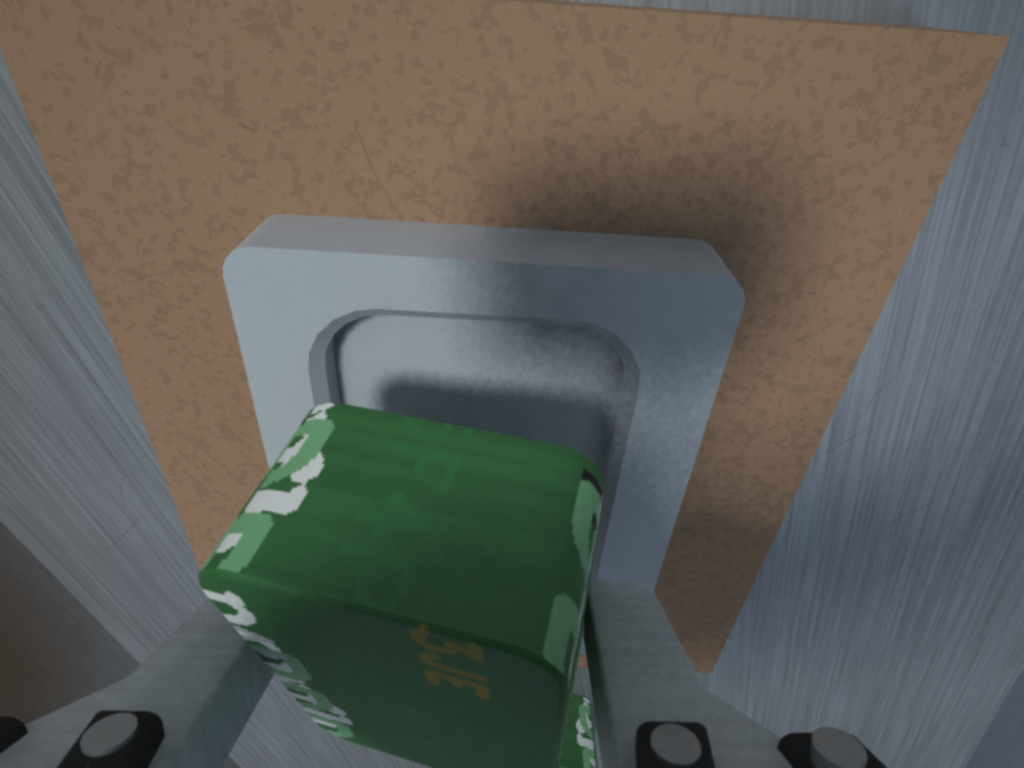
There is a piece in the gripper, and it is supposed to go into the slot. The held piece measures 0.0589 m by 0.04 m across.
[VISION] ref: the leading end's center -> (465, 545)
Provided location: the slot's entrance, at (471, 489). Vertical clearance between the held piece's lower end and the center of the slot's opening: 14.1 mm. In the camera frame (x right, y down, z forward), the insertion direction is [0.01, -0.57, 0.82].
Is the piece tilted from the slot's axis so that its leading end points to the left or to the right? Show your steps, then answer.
Leading end at (465, 545)
20 mm back along its center line: (418, 675)
If it were straight, that would be at (453, 668)
The difference has a component of 34.6 px to the left
At about 7.64 px/mm, that's 34.6 / 7.64 = 4.5 mm
Its rear end leans asin(4.5 / 20) = 13° that way, so its leading end points to the right
Answer: right

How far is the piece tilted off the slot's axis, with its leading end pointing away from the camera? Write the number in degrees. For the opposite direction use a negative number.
-12

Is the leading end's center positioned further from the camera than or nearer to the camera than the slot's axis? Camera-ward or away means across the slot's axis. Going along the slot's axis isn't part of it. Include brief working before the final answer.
Leading end at (465, 545), slot at (471, 489)
Gap along the axis ≈ 14.1 mm
Pushed straight in, it lands at (471, 481)
Its miss has a component of 7.6 px nearer to the camera
Scale that way ≈ 4.05 px/mm
Offset = 7.6 / 4.05 = 1.9 mm
Answer: nearer

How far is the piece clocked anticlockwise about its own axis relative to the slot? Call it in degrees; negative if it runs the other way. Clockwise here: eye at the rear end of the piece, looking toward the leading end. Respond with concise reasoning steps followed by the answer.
Across its leading end, its midline runs from (352, 519) to (587, 573)
Matched to the slot, that would run from (351, 515) to (586, 577)
So it's rolled about 4° anticlockwise
Answer: 4

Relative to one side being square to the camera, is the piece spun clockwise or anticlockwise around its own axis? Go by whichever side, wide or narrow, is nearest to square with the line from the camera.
anticlockwise

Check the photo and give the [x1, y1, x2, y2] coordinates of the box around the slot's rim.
[313, 317, 637, 607]

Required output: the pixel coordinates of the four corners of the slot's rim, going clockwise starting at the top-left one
(313, 317), (637, 335), (580, 607), (355, 597)

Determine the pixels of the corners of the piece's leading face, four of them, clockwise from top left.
(303, 396), (603, 452), (577, 649), (384, 599)

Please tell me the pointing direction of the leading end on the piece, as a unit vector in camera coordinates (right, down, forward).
[0.26, -0.68, 0.68]
